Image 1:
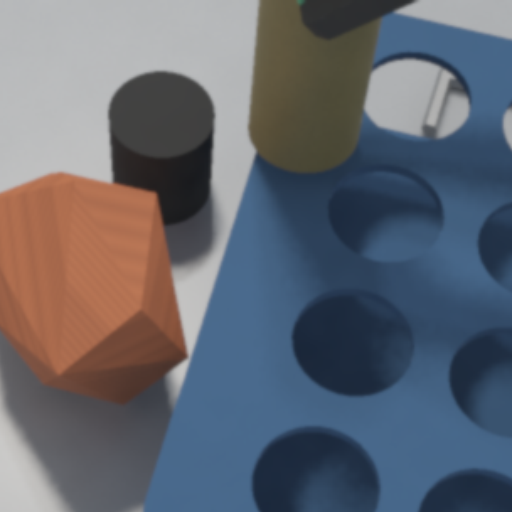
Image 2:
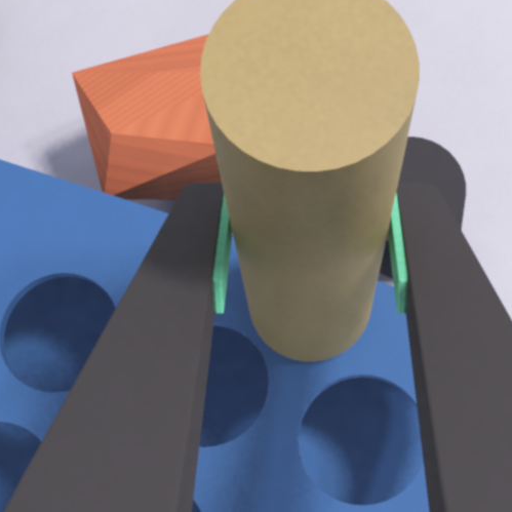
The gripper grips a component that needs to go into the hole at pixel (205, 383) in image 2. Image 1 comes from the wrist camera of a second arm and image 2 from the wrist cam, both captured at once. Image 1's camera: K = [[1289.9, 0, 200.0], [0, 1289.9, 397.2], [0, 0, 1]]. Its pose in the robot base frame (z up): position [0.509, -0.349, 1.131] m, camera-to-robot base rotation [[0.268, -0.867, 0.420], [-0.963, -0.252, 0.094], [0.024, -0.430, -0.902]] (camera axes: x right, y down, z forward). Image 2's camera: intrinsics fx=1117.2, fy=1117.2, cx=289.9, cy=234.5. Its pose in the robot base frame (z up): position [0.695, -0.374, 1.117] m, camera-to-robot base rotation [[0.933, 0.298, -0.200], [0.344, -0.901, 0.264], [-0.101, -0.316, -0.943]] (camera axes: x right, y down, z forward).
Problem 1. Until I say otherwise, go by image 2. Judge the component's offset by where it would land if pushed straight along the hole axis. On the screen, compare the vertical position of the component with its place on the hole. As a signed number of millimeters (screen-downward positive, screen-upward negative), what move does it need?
+13.7 mm
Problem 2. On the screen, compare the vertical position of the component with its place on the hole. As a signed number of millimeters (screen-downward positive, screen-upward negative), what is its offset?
-13.7 mm
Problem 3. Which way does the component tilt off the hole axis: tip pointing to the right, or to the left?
left
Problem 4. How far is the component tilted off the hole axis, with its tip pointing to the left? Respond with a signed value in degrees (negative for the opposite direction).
+5
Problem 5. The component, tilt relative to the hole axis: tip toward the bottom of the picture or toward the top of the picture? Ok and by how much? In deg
up, 1 deg
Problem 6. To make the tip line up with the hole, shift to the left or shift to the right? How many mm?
left, 18.4 mm
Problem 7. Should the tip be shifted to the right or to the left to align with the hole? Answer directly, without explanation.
left
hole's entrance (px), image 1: (386, 212)
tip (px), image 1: (303, 129)
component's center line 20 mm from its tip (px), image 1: (314, 53)
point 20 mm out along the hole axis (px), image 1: (403, 147)
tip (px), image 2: (310, 301)
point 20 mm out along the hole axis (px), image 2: (183, 359)
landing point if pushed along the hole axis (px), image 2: (311, 304)
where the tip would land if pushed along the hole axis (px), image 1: (302, 136)
